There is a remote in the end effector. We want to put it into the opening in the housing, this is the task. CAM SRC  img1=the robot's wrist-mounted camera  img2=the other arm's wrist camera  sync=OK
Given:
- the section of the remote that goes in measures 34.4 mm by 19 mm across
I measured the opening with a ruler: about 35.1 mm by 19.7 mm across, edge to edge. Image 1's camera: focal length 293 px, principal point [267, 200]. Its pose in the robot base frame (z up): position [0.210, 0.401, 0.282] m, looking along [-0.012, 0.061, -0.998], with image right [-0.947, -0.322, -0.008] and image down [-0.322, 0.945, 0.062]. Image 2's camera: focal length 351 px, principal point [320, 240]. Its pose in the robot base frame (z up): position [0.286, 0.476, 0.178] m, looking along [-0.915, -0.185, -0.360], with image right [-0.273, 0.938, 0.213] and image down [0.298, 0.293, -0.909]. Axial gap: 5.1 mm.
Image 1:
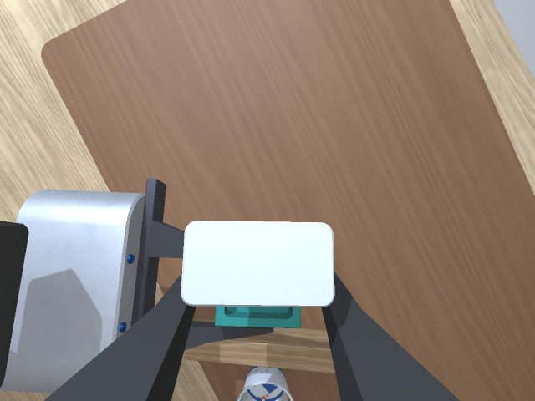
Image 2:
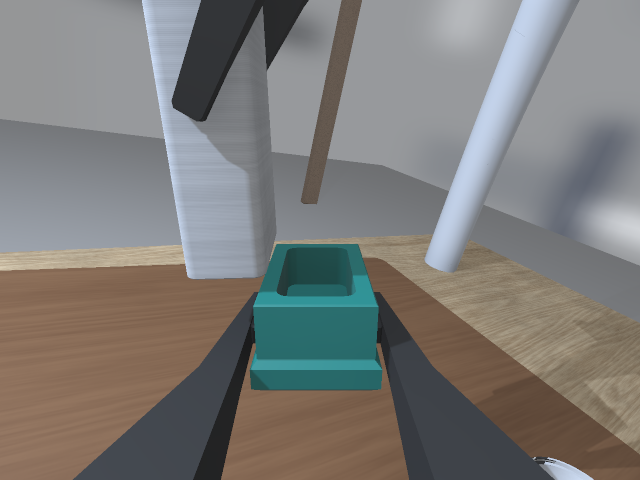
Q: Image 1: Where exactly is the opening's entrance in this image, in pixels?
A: [259, 298]
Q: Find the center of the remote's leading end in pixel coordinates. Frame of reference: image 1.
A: [261, 255]
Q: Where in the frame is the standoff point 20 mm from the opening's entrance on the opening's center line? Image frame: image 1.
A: [260, 306]
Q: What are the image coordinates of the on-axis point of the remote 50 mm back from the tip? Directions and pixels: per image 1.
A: [260, 258]
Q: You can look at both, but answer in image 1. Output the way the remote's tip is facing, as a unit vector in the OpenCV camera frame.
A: [-0.02, 0.17, 0.99]
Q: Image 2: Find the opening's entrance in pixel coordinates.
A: [316, 267]
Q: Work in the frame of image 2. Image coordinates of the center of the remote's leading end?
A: [238, 251]
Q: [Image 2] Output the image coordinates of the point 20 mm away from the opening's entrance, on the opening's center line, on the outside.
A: [316, 199]
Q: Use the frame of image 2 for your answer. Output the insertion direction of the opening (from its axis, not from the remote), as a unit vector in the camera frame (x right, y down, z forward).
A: [0.00, 0.95, 0.31]
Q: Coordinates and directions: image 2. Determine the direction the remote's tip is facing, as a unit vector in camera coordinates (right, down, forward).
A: [0.01, 0.93, 0.36]
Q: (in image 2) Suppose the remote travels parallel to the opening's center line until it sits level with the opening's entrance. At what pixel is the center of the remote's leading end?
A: [239, 268]
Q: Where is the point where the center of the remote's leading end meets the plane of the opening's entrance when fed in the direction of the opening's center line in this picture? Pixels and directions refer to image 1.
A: [260, 255]
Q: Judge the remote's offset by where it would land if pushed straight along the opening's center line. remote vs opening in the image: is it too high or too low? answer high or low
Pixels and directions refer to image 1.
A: high
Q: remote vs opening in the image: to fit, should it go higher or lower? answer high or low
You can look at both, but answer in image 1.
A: low
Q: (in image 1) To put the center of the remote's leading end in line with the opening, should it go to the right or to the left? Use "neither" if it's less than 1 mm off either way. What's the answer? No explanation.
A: neither
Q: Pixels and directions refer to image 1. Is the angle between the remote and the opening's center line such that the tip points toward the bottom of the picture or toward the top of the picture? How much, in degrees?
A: down, 1°
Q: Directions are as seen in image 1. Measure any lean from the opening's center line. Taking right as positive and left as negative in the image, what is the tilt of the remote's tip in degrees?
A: 3°
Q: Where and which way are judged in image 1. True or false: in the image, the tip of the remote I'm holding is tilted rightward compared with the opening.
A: True
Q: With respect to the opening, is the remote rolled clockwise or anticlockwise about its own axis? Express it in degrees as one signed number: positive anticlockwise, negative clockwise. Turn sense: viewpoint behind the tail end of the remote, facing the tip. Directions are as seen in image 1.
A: 2
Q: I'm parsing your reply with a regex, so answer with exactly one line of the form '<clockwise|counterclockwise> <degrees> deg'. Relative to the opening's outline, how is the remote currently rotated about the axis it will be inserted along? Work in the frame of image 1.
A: counterclockwise 2 deg
